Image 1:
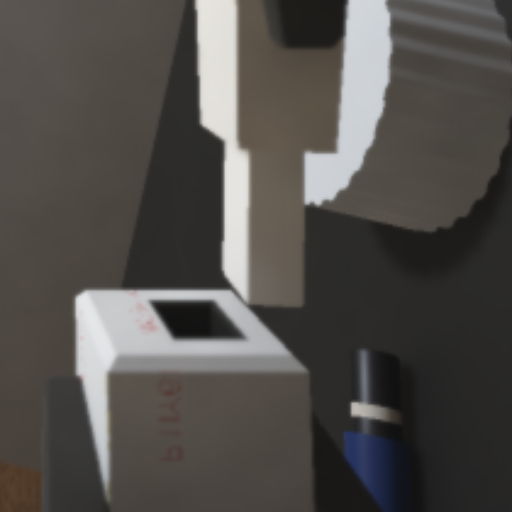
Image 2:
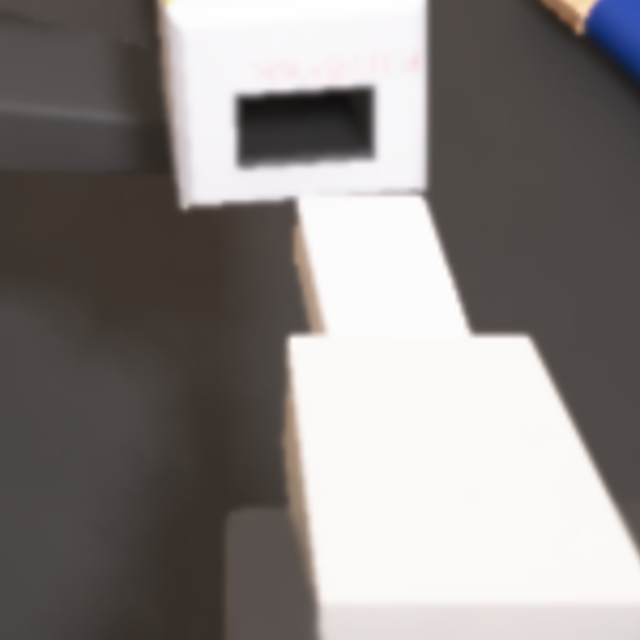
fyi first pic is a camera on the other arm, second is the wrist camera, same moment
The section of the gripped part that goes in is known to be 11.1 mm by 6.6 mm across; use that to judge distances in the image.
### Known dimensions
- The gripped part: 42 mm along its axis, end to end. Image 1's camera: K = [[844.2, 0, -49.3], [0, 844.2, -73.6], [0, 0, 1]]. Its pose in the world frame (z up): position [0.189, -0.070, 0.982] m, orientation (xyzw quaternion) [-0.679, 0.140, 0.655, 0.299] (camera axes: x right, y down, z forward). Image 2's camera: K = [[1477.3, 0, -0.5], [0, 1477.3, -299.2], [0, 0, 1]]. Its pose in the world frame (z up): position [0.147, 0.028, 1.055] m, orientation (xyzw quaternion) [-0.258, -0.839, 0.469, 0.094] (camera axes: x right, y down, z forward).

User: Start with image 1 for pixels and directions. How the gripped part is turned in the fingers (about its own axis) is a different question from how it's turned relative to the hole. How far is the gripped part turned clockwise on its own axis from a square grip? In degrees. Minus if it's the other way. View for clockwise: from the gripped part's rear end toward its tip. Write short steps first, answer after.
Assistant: Across its tip, its midline runs from (235, 288) to (286, 292)
Square in the fingers, that would run from (235, 288) to (286, 292)
So it's rolled about 0°
=> 0
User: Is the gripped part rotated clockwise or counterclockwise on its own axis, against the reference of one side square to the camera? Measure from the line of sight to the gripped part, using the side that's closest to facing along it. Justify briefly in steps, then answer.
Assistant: Across its tip, its midline runs from (235, 288) to (286, 292)
Square to the camera, that would run from (234, 286) to (288, 294)
So it's rolled about 17° counterclockwise
=> Counterclockwise
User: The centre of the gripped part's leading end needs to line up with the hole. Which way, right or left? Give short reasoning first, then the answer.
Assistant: Tip at (261, 290), hole at (195, 318)
Gap along the axis ≈ 1.9 mm
Pushed straight in, it lands at (261, 306)
Its miss has a component of 67.6 px right
Scale that way ≈ 8.58 px/mm
Offset = 67.6 / 8.58 = 7.9 mm
=> Left
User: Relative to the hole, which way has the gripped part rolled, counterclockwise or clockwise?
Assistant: Clockwise
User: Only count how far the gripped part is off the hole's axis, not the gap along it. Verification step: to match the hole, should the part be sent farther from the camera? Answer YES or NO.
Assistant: NO
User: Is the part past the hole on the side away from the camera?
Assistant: Yes
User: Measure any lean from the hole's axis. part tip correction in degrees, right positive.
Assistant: 2
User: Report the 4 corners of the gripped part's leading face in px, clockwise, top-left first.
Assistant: (225, 274), (273, 277), (301, 307), (247, 304)
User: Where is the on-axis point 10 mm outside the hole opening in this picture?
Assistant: (193, 233)
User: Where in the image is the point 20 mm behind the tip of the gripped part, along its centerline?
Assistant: (263, 129)
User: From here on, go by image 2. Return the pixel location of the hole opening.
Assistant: (305, 127)
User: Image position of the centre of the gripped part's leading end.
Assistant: (357, 224)
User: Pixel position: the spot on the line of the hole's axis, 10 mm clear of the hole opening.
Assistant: (325, 199)
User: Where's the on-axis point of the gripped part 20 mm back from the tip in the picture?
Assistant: (405, 401)
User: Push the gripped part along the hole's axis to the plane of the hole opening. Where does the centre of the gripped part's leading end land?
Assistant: (352, 210)
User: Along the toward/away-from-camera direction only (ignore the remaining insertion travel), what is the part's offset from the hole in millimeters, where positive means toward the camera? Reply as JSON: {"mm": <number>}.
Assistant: {"mm": -10.2}
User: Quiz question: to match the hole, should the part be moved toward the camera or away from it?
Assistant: Toward it
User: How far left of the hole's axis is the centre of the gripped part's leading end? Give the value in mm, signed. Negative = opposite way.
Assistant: -2.0
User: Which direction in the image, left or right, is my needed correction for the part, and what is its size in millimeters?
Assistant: Left, 2.0 mm
